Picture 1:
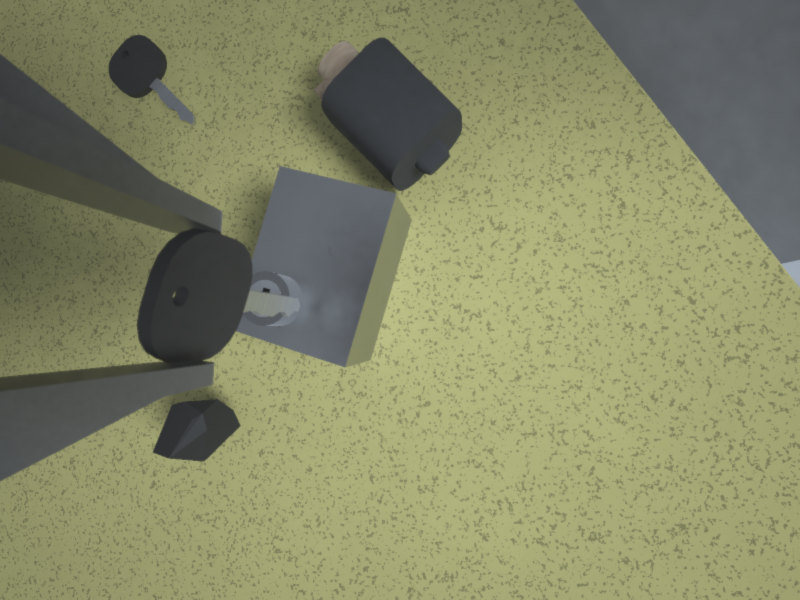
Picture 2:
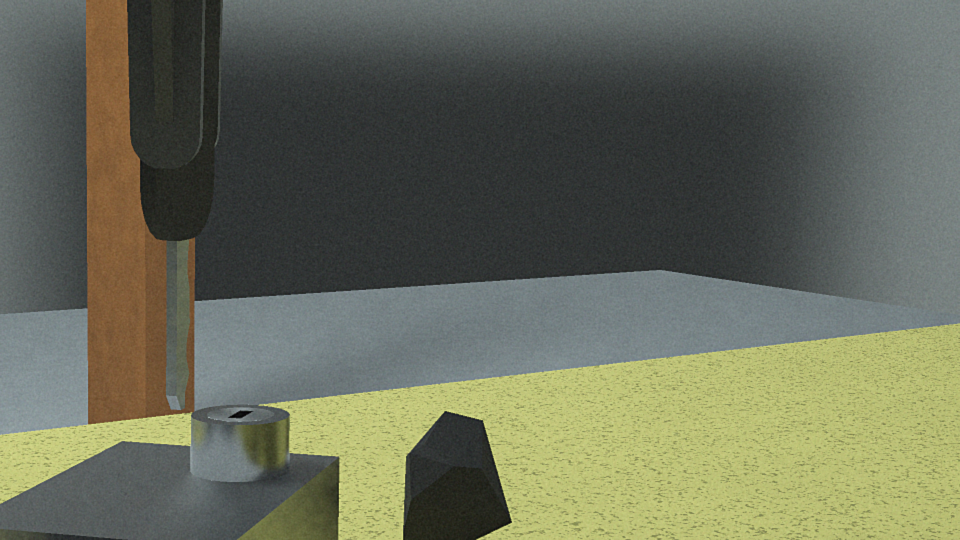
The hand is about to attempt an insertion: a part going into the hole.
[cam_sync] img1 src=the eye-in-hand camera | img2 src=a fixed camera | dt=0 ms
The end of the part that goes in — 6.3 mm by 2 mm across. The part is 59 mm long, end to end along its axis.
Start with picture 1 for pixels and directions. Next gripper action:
Shift the part 1.6 mm toward the top of the picture and 12.0 mm to the far side. Then push it straight in.
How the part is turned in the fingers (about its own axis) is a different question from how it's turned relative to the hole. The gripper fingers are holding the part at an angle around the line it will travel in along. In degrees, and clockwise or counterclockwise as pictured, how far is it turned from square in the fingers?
15 degrees, clockwise
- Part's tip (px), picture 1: (296, 307)
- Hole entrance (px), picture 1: (263, 298)
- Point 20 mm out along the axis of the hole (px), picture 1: (227, 293)
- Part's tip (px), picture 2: (177, 408)
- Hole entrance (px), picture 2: (240, 414)
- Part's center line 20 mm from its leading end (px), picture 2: (178, 301)
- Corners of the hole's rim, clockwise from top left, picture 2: (227, 417), (240, 410), (253, 411), (240, 418)
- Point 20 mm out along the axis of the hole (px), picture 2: (241, 307)
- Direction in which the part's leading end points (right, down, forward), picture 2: [-0.03, 0.99, 0.11]
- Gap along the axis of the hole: 0.4 mm
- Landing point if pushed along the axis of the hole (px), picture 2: (177, 410)
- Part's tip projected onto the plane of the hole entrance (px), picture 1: (297, 307)
